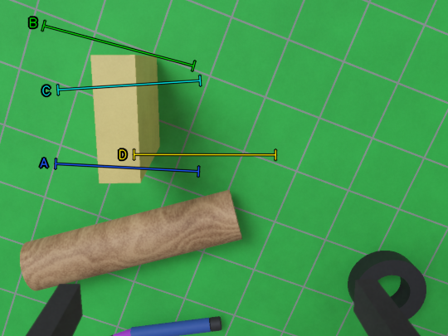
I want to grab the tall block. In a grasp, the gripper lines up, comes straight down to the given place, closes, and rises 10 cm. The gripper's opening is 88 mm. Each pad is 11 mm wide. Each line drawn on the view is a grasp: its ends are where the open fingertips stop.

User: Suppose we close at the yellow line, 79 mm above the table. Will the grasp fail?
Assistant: Yes
